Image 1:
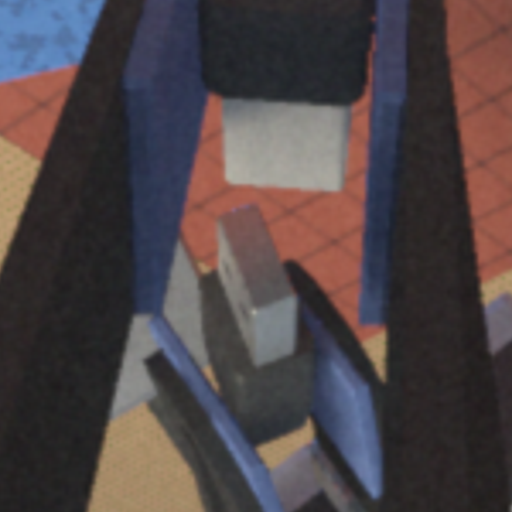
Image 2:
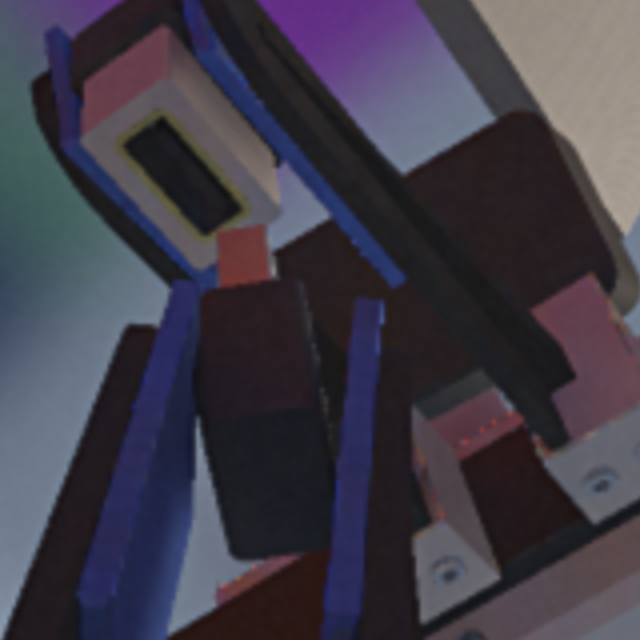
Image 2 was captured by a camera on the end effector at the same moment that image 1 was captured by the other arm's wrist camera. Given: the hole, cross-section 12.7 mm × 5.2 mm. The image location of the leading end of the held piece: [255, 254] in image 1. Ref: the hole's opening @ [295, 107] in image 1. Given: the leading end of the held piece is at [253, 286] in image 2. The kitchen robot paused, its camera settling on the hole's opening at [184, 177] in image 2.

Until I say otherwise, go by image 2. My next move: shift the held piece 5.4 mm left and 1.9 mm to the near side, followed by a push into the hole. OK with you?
Not yet. Swing the held piece's rear end 2 degrees to the far side, pivoting on its tip. Roll it 27 degrees counterclockwise, as seen from its rear end. Then make that move, and guide it straight in.
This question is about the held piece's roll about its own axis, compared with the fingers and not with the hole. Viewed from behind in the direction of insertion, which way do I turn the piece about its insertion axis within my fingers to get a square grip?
Clockwise
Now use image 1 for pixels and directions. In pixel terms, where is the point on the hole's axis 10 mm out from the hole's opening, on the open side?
[295, 170]
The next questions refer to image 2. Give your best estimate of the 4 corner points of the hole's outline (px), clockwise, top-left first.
[119, 144], [163, 113], [245, 209], [204, 238]
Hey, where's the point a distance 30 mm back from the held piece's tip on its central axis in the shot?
[271, 479]
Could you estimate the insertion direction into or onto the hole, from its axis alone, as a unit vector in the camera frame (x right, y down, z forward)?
[-0.18, -0.58, 0.80]
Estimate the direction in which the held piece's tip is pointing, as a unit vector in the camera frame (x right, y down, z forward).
[-0.17, -0.55, 0.82]
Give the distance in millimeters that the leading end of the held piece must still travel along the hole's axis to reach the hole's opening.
18.5 mm
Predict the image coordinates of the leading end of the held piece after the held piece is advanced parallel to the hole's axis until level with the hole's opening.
[241, 192]
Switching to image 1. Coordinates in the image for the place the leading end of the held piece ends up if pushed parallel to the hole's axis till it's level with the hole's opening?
[252, 144]
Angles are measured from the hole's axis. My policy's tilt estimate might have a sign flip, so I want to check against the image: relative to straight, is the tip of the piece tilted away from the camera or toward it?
The tip is tilted toward the camera.
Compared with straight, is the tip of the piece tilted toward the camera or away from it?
The tip is tilted 2° toward the camera.
